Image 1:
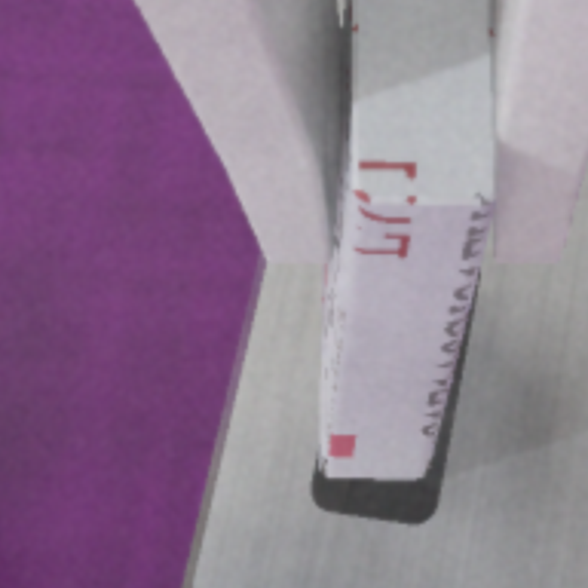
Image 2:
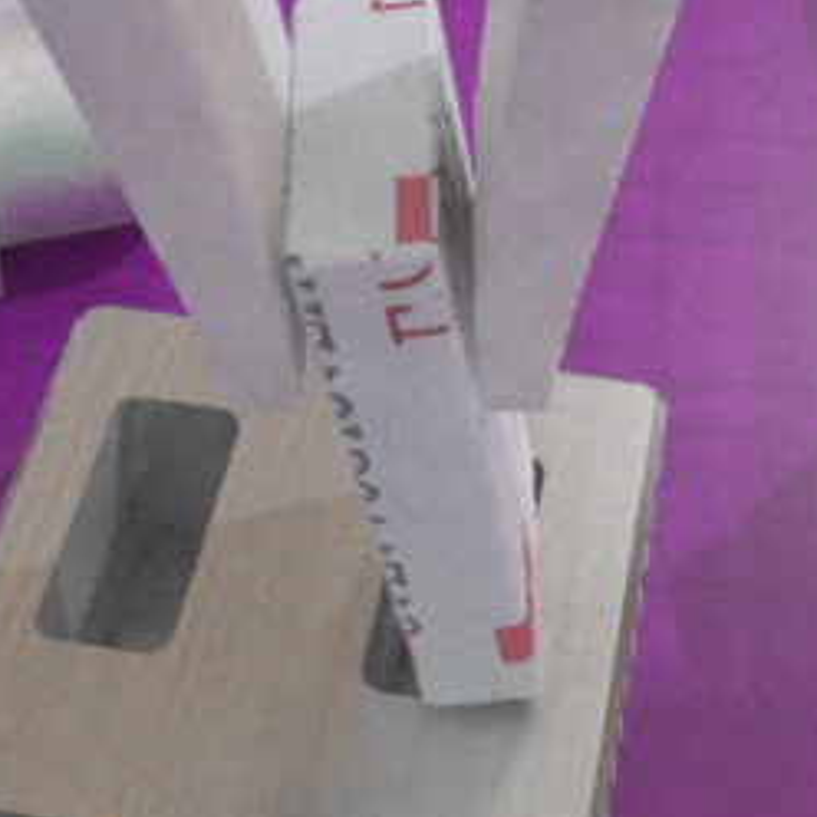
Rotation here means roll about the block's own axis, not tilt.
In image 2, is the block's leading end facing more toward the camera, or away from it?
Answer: Away

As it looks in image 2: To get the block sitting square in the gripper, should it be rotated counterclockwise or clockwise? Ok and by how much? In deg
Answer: Clockwise, 2°

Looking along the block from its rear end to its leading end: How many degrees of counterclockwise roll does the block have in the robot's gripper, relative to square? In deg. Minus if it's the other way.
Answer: 2
